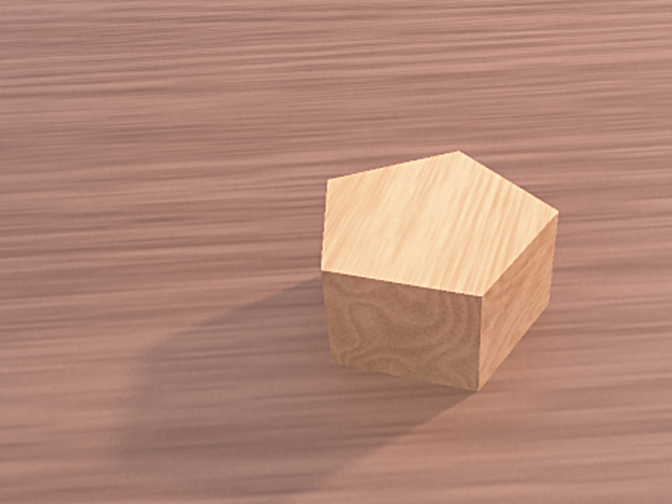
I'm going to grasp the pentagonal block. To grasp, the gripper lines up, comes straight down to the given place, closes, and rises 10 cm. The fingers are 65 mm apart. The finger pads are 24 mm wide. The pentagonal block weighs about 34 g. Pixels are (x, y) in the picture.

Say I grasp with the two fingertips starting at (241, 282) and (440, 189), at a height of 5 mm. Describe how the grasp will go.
It slips out as the fingers close.
